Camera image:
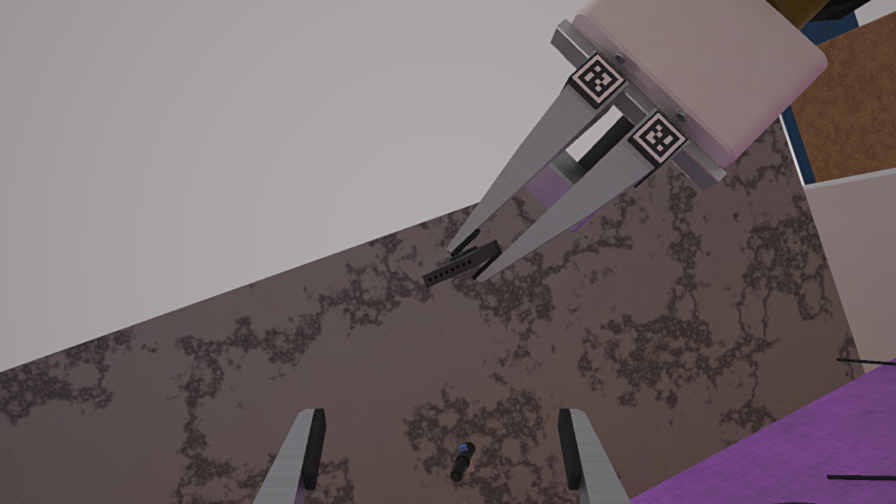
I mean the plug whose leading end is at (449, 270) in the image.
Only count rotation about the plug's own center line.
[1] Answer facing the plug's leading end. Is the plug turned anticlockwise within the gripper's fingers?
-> no
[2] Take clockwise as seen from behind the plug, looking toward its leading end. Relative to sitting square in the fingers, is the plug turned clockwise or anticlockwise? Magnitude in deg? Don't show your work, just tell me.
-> 20 degrees anticlockwise
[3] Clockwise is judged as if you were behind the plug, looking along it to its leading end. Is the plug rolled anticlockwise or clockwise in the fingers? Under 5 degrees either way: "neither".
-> anticlockwise
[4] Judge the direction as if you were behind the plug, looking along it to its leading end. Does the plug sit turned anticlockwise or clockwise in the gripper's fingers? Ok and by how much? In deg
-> 20 degrees anticlockwise
